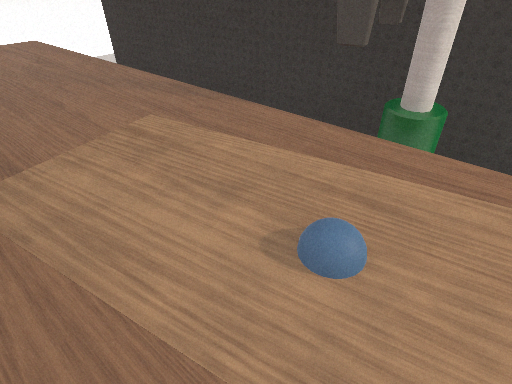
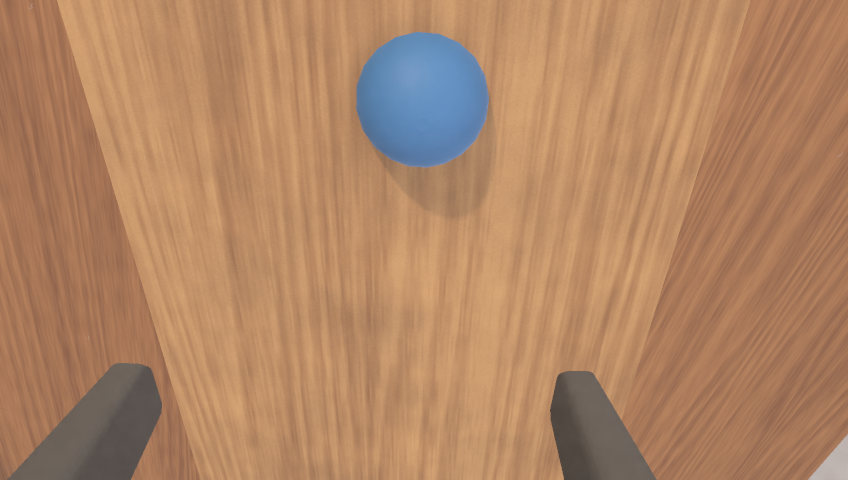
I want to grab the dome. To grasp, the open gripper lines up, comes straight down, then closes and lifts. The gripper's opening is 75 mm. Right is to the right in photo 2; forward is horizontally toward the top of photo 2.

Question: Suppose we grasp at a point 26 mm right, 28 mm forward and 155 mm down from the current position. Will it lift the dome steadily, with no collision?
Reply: No
